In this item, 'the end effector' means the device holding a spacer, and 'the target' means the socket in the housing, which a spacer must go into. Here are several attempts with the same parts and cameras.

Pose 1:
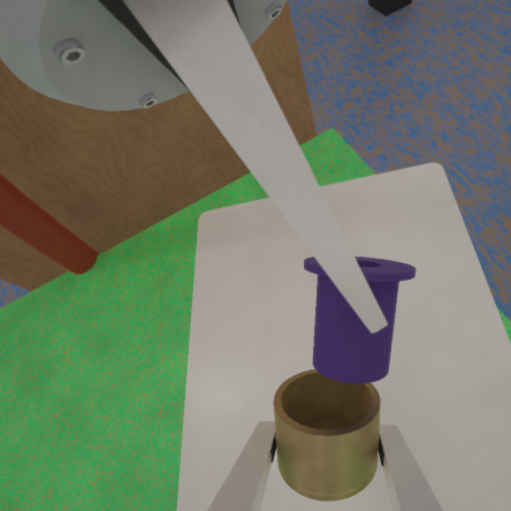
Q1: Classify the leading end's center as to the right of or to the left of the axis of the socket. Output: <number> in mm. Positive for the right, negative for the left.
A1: 7.4

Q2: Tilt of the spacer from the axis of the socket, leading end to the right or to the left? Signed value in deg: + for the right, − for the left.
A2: -4.1

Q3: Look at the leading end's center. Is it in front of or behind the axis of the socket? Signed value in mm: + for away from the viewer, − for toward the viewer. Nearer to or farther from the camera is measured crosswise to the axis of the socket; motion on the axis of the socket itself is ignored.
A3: 0.9
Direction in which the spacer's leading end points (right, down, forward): [-0.06, 0.97, 0.22]
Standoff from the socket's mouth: 11.4 mm

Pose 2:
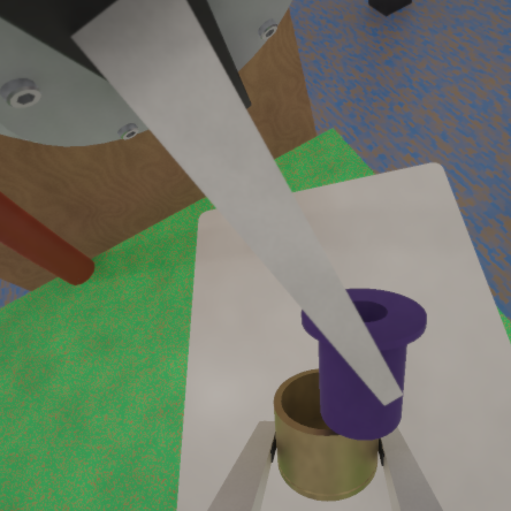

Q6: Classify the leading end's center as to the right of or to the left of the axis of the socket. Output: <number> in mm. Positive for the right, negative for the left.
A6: 10.3

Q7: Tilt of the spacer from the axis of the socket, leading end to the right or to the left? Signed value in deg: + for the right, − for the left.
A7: 0.4

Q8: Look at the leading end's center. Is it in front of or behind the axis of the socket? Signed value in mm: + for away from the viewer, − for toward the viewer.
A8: -7.2
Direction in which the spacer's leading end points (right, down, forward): [0.03, 0.93, 0.36]
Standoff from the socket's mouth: 1.8 mm

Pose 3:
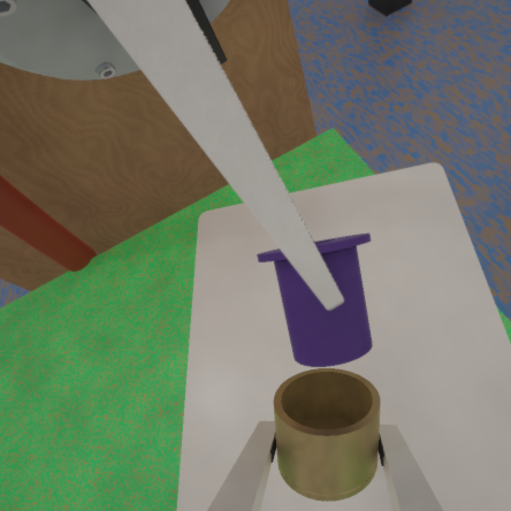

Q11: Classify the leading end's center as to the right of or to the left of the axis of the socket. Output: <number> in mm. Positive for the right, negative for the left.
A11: 2.0

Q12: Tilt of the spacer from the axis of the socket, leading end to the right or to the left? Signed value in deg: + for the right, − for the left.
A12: 9.6

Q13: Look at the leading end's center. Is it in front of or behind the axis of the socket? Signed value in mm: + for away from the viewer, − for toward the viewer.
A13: -2.0
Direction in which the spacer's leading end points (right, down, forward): [0.18, 0.97, 0.17]
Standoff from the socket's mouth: 18.0 mm

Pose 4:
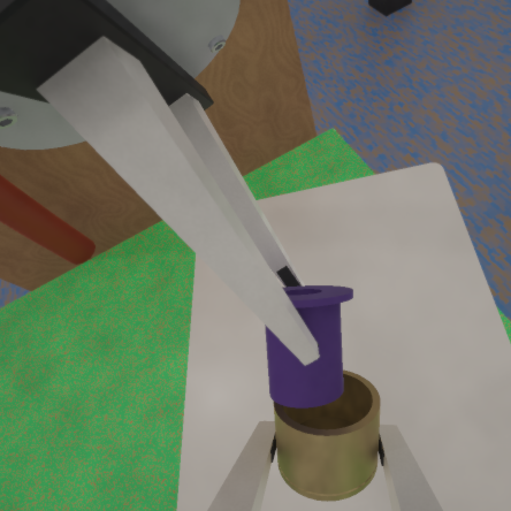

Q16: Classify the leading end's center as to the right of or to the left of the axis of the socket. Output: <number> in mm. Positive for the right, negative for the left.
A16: -6.3

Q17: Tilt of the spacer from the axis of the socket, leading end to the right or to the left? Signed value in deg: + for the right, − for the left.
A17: 1.4

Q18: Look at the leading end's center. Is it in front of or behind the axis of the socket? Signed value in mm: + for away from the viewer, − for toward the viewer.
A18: 0.8
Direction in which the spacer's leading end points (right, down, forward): [0.05, 0.99, 0.12]
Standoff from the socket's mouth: 2.3 mm

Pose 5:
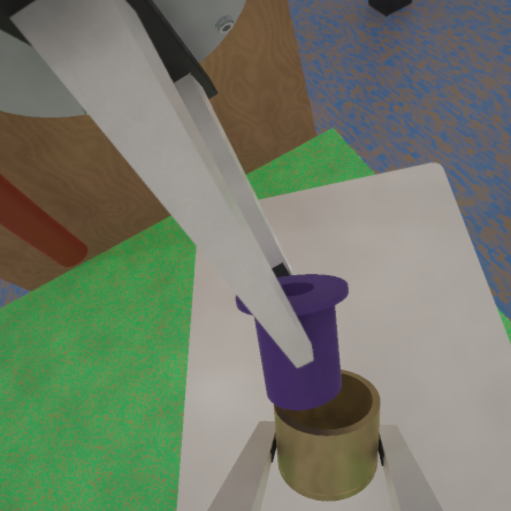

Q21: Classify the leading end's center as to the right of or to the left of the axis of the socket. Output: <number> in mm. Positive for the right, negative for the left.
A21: -7.0

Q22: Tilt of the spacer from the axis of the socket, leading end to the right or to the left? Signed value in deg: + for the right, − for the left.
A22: 4.4

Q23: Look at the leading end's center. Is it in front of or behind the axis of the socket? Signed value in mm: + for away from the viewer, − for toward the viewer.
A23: -0.8
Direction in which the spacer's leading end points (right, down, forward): [0.10, 0.95, 0.29]
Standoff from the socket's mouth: 5.0 mm

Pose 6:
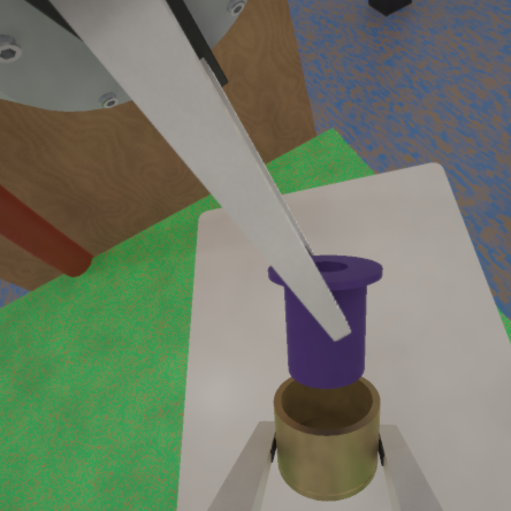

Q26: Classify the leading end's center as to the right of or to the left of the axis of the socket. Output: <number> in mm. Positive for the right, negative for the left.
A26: 0.0

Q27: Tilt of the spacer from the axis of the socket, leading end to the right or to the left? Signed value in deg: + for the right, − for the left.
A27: 0.0

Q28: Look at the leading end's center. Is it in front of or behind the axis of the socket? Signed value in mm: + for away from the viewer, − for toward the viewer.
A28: 0.0
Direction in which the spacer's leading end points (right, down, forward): [0.02, 0.96, 0.30]
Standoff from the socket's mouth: 11.2 mm

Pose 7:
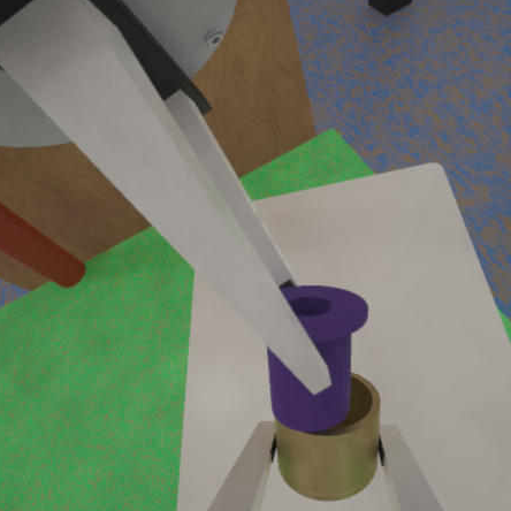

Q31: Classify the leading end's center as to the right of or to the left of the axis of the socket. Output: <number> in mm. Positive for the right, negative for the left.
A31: -5.0

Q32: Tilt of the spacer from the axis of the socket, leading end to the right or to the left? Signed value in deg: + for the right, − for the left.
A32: -0.3

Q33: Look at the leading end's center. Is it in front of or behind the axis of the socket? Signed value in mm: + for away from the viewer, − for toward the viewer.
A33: -5.5
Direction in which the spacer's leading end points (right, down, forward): [0.01, 0.94, 0.35]
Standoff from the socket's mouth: 2.3 mm

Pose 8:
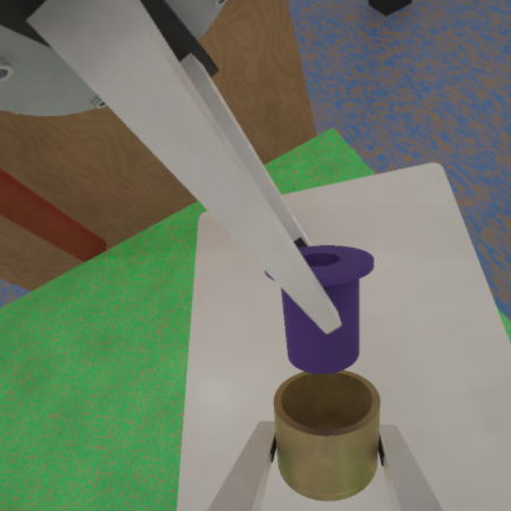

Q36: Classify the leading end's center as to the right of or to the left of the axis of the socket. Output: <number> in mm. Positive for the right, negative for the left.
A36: -0.9

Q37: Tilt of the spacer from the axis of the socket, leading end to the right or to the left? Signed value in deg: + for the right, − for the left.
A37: 1.7

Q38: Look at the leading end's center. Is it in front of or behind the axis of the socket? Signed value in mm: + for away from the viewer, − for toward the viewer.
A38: 6.8
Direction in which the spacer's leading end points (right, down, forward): [0.05, 0.93, 0.38]
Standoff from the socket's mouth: 12.4 mm
